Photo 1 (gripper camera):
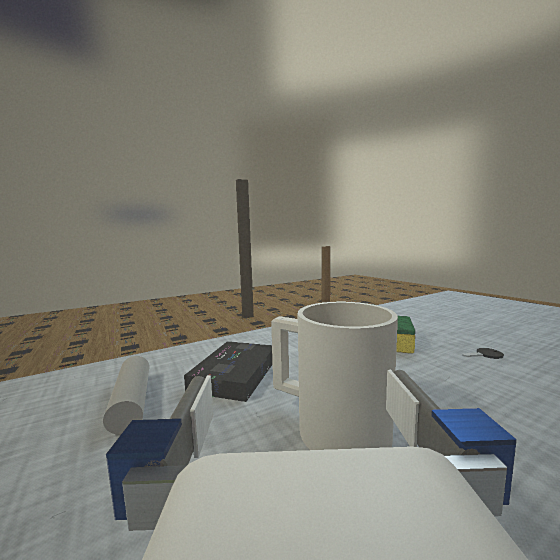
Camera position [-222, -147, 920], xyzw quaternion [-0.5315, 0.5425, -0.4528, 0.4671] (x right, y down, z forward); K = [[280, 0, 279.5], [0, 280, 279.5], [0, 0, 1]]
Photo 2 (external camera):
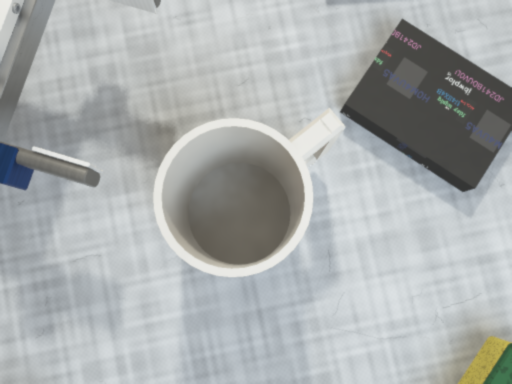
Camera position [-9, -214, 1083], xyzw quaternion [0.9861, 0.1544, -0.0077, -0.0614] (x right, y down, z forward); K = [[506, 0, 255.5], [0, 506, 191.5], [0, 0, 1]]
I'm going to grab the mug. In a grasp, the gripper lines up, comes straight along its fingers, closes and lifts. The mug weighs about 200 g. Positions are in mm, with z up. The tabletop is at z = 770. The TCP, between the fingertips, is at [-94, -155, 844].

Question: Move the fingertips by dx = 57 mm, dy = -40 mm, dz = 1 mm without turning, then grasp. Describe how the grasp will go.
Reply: It's held firmly, and lifts cleanly.

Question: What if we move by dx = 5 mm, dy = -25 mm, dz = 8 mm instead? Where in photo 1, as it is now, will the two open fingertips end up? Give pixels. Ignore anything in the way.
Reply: [264, 372] and [432, 367]

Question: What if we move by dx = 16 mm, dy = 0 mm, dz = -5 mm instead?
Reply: [219, 387] and [375, 382]
